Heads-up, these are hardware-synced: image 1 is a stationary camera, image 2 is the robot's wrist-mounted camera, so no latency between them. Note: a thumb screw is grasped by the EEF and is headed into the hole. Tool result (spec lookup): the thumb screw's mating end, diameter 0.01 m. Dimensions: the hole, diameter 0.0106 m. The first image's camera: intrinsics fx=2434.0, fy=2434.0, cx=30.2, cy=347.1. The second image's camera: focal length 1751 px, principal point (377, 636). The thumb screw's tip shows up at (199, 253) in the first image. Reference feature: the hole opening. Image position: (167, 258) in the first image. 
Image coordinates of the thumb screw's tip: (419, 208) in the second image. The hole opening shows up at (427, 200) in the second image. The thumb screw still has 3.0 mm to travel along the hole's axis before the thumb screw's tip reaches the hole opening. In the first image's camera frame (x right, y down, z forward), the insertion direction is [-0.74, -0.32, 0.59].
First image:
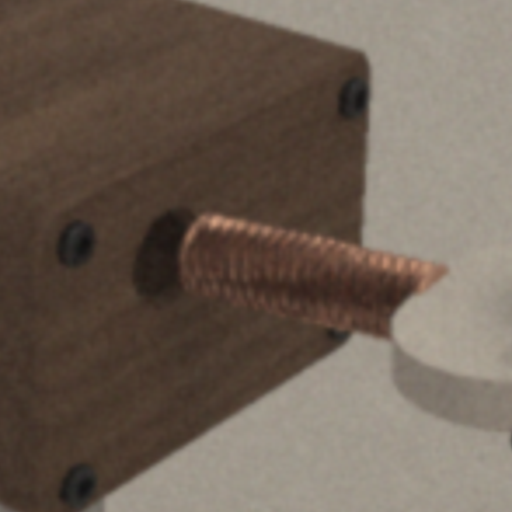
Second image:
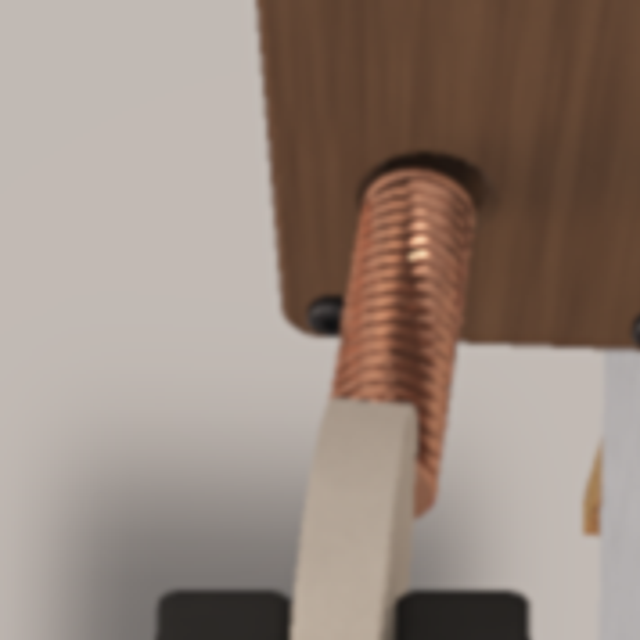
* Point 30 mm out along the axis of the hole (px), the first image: (376, 338)
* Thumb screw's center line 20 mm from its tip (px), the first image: (348, 287)
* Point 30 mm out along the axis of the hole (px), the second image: (413, 487)
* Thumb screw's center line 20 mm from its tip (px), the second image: (392, 383)
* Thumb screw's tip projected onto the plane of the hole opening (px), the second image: (420, 182)
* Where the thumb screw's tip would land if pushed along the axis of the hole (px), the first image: (180, 246)

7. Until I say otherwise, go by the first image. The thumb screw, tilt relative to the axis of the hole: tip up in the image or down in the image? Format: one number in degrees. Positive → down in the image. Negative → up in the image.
7

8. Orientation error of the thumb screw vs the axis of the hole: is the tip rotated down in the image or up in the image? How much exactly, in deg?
7 degrees down

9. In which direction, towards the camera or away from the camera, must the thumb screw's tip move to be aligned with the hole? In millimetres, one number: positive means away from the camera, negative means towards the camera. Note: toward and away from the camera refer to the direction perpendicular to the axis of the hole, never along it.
-1.7

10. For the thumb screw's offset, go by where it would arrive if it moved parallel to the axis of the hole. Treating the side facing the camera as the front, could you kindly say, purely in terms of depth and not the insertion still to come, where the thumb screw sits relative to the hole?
Behind it

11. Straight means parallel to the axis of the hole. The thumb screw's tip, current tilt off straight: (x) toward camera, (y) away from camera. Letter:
x

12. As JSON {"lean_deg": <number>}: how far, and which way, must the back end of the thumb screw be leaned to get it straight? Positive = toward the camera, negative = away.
{"lean_deg": 3}

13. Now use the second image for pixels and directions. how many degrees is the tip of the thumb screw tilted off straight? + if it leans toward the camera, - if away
-6°

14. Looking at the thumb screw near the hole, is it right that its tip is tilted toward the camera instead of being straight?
No
